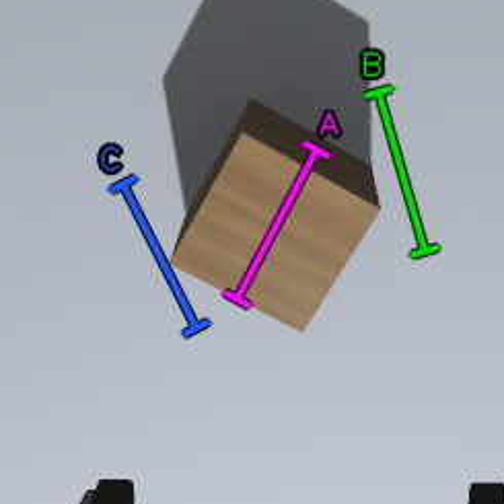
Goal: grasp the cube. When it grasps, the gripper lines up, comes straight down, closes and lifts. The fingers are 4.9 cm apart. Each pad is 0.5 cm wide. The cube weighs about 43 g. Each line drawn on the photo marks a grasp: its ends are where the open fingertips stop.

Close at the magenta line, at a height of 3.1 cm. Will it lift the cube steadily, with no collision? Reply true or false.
true
